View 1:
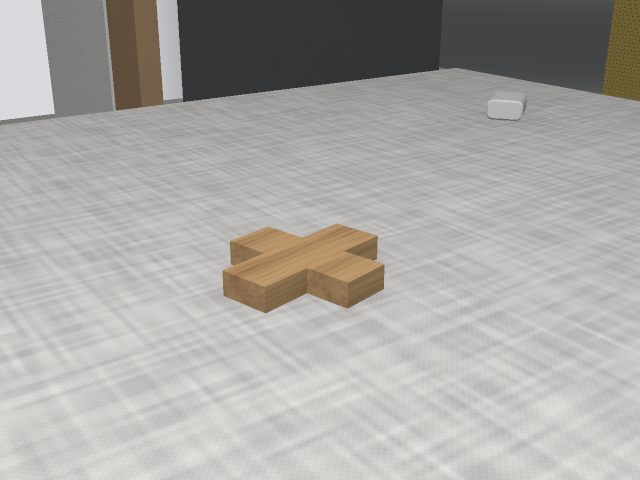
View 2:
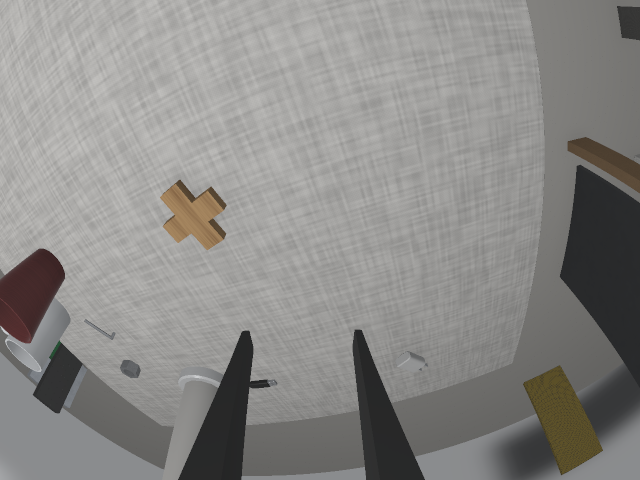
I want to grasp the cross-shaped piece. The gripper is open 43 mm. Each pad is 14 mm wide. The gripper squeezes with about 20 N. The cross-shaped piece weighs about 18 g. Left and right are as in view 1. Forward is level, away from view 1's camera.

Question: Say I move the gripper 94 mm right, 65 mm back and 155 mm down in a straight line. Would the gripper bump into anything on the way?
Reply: No.
